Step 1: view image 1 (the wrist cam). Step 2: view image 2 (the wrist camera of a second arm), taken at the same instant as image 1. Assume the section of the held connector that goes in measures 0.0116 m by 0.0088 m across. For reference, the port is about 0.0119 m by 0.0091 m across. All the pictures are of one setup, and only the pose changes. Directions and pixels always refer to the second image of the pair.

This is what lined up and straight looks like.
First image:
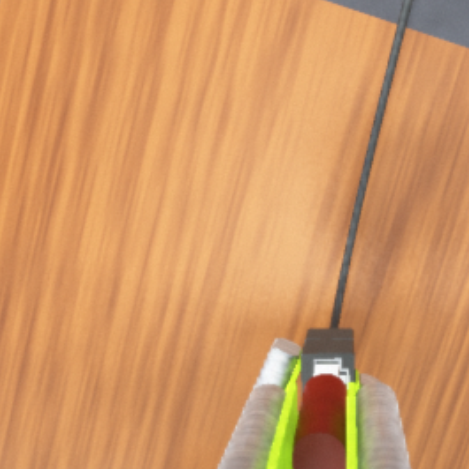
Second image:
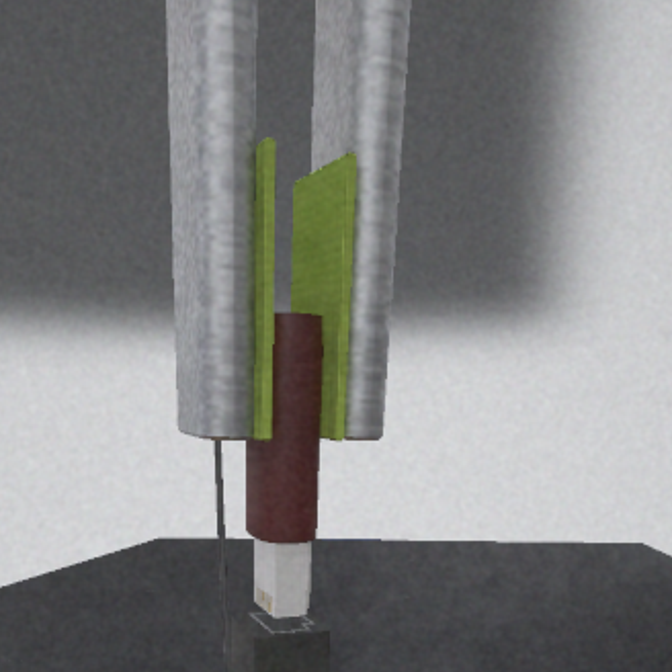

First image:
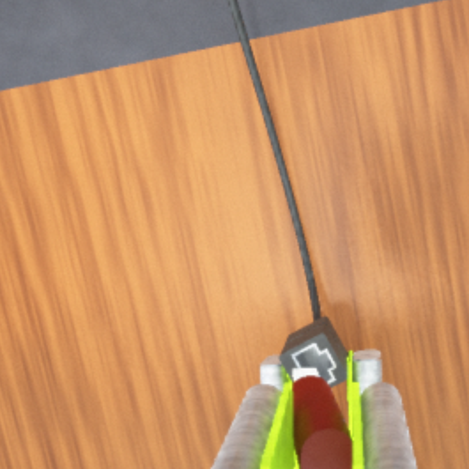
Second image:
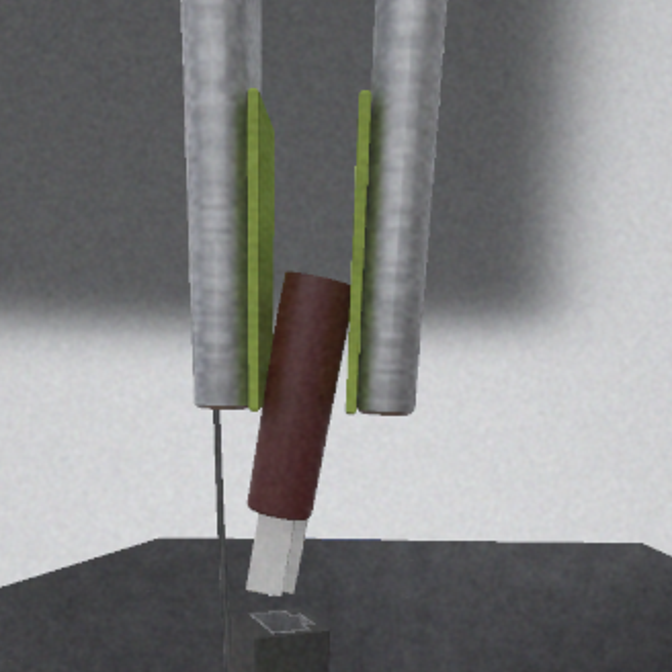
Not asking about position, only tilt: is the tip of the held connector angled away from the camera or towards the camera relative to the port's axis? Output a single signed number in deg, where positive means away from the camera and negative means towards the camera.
2

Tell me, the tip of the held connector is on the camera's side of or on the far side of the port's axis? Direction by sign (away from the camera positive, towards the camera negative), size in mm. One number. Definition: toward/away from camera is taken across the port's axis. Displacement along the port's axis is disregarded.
-3.4

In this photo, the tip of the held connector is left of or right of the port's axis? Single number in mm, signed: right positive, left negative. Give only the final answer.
-2.6

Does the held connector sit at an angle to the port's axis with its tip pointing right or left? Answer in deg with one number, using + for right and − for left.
-9

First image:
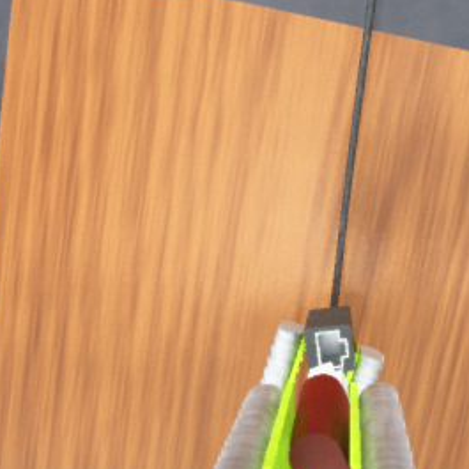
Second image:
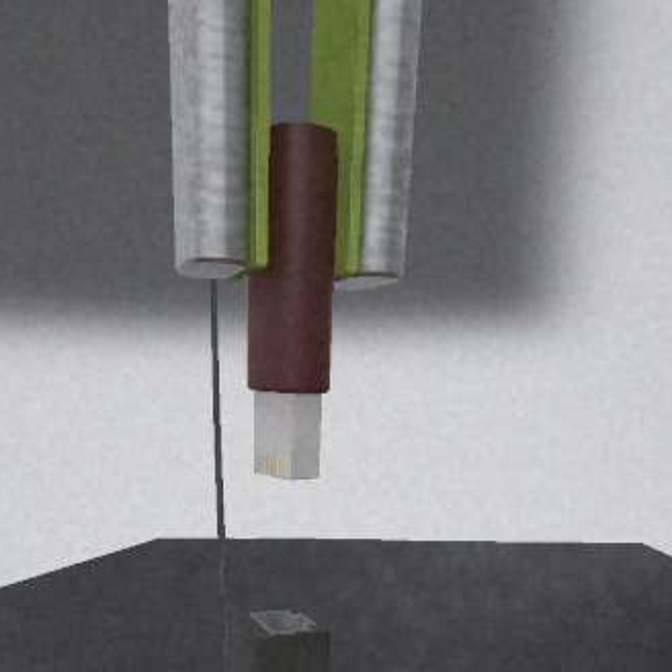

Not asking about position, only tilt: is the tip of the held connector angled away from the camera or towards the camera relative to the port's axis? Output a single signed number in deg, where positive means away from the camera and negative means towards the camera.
0

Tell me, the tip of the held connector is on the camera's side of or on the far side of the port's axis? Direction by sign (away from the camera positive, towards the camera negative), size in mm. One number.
-1.4

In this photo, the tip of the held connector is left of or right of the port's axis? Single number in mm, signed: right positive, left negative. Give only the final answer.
0.8

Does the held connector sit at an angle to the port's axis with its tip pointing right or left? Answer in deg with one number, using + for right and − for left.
0

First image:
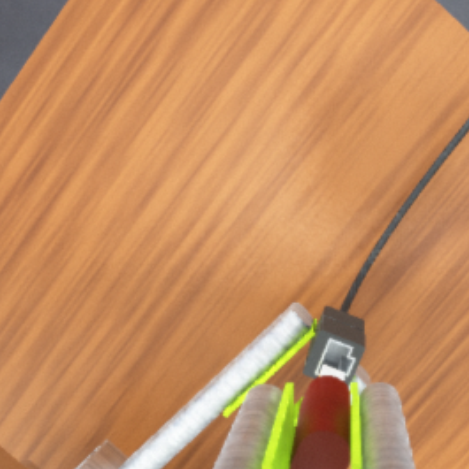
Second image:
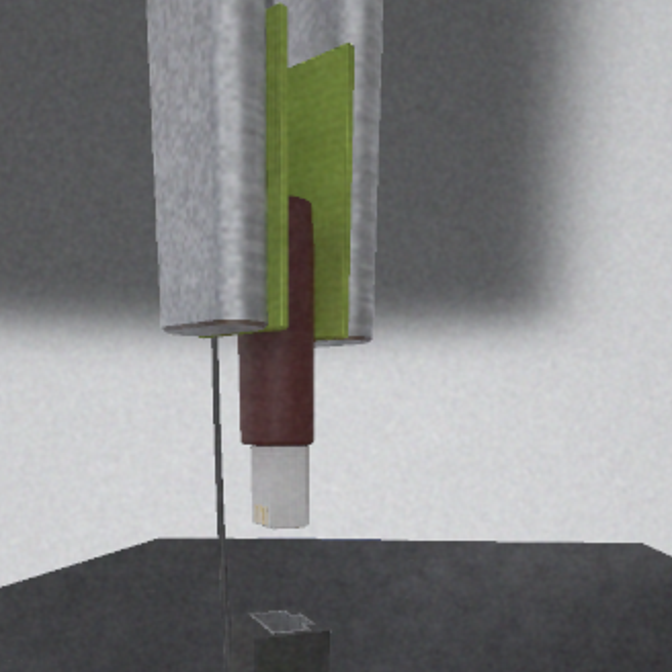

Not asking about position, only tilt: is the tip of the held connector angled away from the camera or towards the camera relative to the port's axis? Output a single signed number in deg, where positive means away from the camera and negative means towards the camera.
-4

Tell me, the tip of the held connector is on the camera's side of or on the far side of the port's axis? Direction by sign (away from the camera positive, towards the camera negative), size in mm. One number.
-1.4

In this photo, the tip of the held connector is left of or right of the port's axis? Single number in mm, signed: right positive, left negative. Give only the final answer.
-0.6

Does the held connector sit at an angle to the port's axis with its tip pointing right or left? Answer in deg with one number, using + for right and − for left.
2
